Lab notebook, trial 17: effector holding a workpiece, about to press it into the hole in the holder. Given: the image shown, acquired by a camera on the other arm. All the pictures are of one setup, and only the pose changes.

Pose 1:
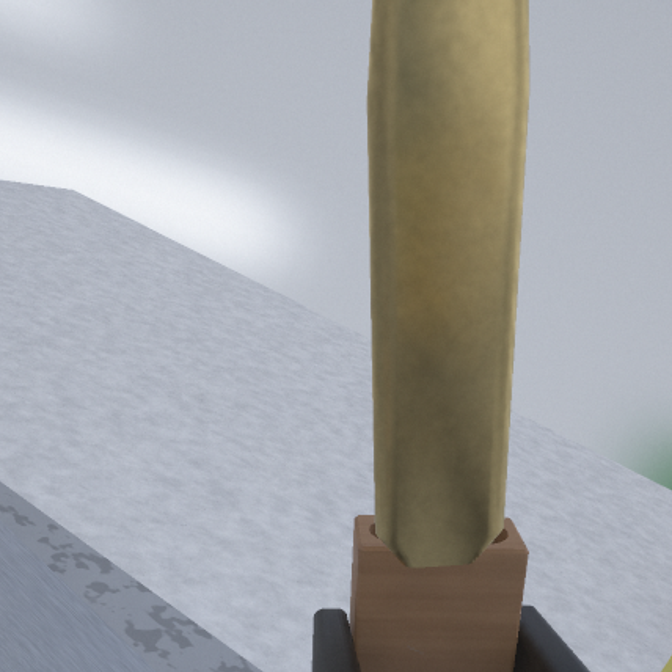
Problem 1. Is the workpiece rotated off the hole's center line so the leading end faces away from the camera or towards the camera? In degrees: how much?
7° away
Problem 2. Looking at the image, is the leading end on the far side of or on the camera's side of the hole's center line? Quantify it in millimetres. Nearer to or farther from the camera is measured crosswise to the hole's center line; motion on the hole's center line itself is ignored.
9.8 mm to the camera's side

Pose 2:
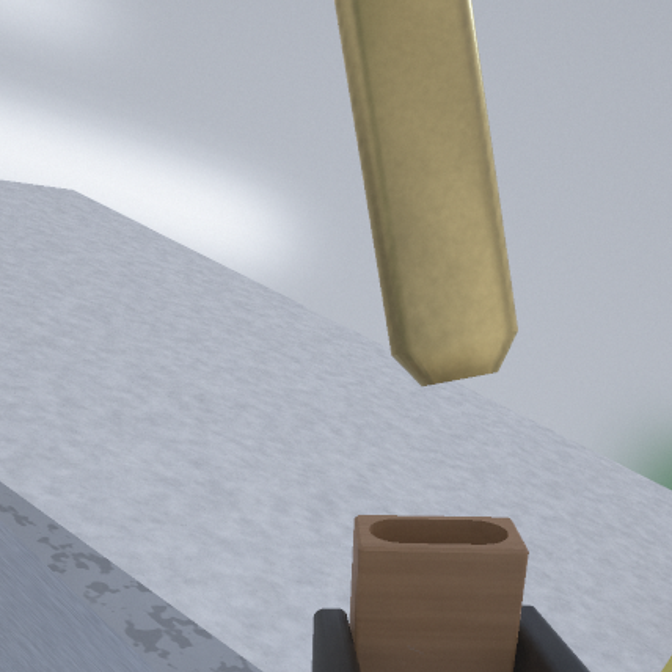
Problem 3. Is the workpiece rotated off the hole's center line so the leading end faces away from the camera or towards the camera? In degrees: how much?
13° towards
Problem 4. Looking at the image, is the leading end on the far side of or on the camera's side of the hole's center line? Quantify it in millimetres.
1.4 mm to the camera's side
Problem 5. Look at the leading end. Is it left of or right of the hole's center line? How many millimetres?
0.9 mm right
